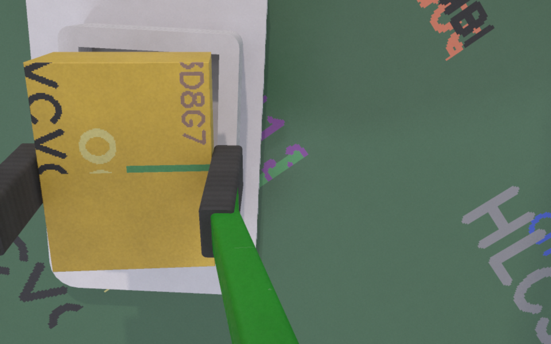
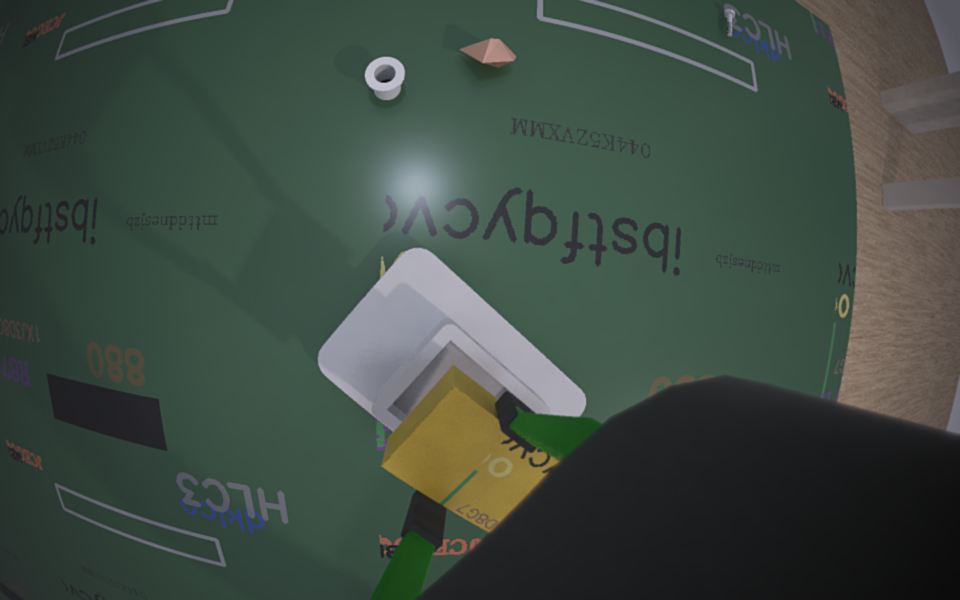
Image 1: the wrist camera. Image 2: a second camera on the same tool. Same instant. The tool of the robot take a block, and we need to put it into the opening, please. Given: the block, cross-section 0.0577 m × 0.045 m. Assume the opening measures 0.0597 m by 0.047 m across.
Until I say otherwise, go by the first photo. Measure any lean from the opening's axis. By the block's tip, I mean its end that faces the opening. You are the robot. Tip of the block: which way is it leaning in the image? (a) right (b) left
b

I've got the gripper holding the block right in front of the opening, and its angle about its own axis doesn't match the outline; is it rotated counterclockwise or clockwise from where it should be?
It's rotated 2° counterclockwise from where it should be.

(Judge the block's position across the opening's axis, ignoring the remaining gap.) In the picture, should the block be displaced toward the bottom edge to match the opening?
Yes

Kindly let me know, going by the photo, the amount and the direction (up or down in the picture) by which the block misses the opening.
Up, 2.8 mm

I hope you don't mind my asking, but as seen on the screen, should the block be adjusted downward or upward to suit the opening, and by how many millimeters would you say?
Downward, 2.8 mm

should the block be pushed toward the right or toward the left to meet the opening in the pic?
toward the left

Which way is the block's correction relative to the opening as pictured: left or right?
Left

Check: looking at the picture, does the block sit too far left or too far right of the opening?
Too far right
